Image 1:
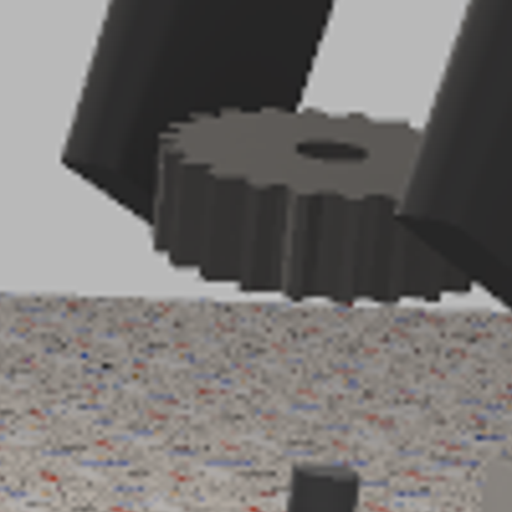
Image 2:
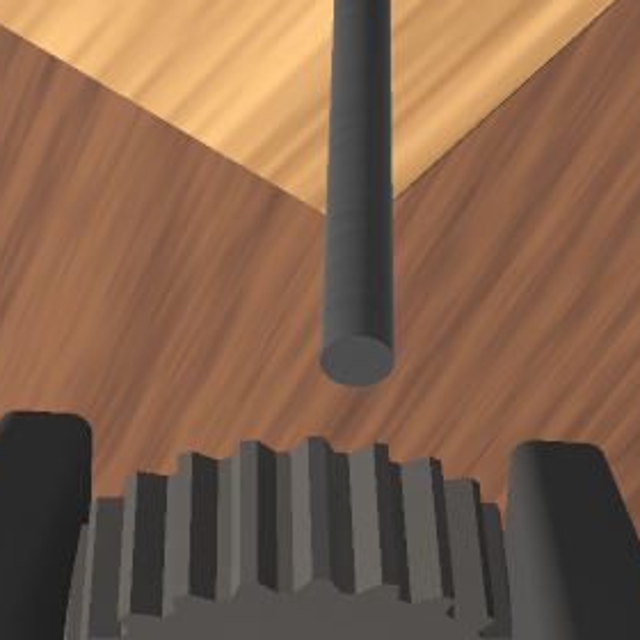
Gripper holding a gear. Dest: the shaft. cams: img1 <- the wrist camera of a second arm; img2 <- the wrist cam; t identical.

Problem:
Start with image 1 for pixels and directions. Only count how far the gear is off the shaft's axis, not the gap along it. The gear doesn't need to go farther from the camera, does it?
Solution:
No, it doesn't.
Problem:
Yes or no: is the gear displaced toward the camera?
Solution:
No
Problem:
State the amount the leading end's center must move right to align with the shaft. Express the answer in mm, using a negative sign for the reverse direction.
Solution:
2.6
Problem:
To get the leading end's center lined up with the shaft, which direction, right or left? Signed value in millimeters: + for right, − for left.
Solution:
2.6
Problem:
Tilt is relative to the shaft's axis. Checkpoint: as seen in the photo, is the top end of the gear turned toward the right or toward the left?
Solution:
left
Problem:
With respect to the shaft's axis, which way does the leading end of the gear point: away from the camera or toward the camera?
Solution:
Away
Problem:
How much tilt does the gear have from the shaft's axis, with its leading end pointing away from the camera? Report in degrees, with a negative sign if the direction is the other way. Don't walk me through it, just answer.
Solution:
10
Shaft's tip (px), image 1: [326, 470]
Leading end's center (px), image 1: [322, 252]
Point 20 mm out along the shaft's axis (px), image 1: [359, 223]
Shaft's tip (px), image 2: [357, 361]
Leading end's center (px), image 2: [289, 546]
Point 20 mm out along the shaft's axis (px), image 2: [353, 607]
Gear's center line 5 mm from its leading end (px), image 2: [291, 624]
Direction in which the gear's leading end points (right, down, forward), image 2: [-0.06, -0.69, 0.72]
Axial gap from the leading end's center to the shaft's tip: 16.8 mm
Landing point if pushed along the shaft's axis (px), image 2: [300, 344]
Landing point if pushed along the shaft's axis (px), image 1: [296, 457]
